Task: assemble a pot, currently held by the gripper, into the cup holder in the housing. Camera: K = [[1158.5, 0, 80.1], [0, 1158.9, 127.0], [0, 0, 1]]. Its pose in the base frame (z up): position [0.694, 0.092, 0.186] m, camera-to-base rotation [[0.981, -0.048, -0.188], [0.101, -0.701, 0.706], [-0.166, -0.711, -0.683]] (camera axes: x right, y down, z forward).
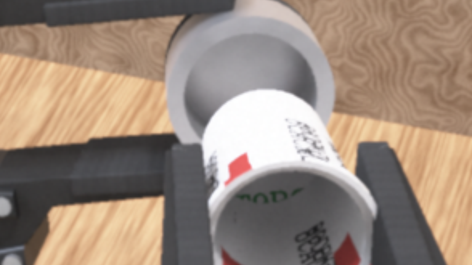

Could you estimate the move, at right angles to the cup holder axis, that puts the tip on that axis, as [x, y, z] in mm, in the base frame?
[0.0, 0.0, 0.0]

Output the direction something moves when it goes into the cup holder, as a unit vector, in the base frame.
[-0.11, 0.91, -0.40]

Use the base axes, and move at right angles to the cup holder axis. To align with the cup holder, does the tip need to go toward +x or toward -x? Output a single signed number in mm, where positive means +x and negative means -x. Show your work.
Move to the right ≈ 0.0 mm, along [0.98, 0.18, 0.13]
Move further from the camera ≈ 0.0 mm, along [0.19, -0.38, -0.91]
x: 0.0 × 0.98 + 0.0 × 0.19 = 0.0 mm
Answer: 0.0

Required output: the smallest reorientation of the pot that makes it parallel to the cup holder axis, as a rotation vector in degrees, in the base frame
[0, 0, 0]

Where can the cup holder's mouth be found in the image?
[250, 97]

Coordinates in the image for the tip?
[264, 149]

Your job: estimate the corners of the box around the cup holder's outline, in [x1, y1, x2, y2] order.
[183, 33, 317, 158]

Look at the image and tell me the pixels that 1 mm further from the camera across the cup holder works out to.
4.5

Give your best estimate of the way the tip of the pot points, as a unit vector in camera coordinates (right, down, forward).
[0.05, -0.35, 0.94]

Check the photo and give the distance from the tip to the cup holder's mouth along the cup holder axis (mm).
29.7 mm

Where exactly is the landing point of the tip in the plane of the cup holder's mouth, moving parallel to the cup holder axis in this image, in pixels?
[250, 97]

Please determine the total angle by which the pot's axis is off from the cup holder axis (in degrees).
0 deg
